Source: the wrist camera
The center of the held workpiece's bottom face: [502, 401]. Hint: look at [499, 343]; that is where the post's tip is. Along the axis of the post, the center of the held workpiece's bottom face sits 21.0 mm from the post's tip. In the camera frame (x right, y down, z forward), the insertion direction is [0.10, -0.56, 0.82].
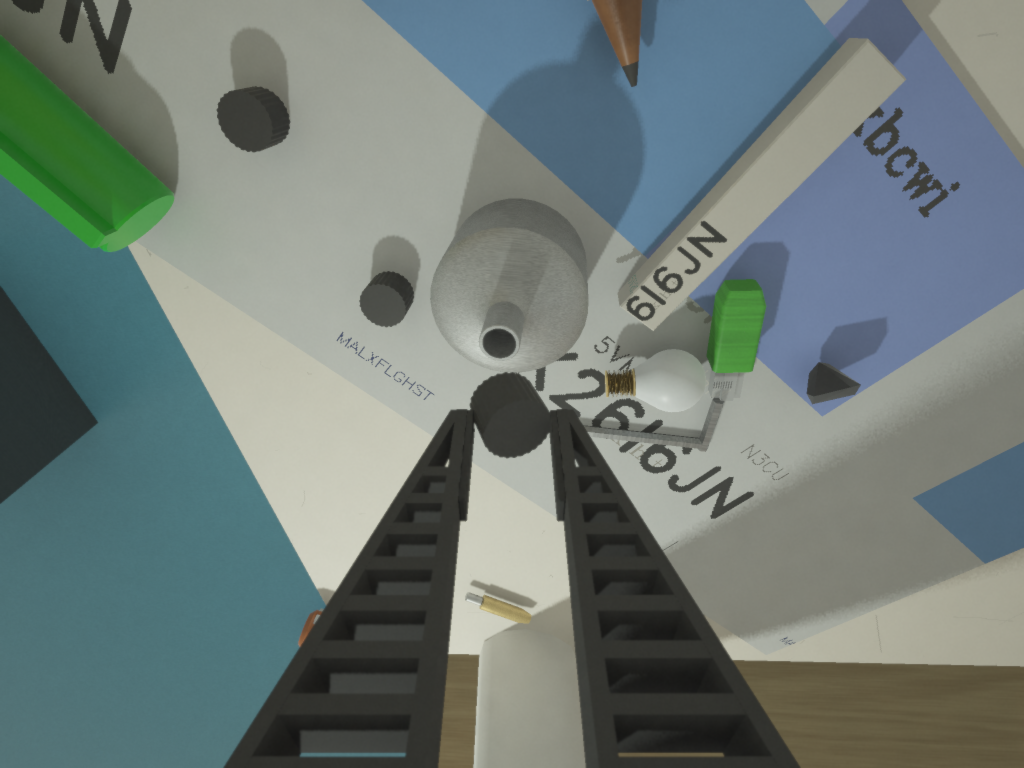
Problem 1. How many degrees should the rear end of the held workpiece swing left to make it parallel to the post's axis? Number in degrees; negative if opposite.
24

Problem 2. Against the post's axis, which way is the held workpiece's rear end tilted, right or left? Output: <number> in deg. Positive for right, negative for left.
24

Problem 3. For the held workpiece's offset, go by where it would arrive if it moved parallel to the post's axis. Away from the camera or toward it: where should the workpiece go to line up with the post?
Toward it

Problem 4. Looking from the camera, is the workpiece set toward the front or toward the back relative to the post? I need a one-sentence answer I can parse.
It is set toward the back.
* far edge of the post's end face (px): [495, 360]
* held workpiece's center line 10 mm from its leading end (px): [513, 422]
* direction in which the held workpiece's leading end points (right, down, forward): [-0.32, -0.54, 0.78]
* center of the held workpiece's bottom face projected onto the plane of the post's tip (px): [510, 361]
